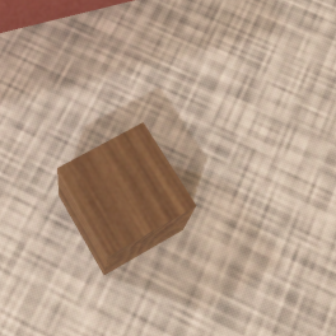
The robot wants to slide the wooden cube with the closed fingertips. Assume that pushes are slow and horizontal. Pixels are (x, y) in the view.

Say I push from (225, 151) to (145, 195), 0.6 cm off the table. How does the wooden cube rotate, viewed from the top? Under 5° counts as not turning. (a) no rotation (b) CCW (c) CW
a
